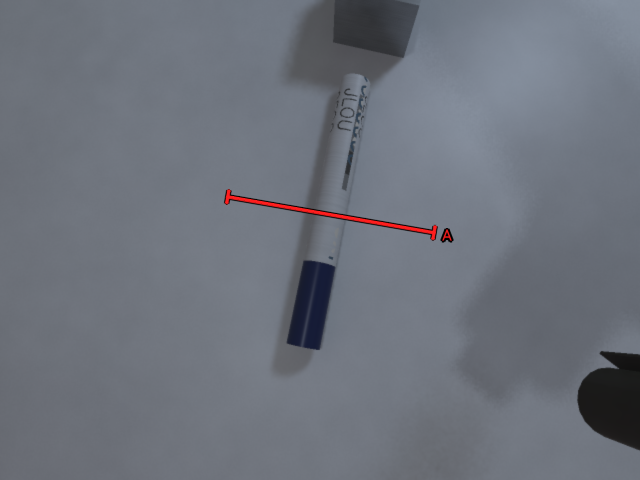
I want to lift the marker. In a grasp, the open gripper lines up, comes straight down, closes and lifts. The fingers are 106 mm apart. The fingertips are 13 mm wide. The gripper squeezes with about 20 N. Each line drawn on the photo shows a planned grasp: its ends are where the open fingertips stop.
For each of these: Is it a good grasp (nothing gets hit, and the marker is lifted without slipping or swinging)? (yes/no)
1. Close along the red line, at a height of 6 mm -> yes
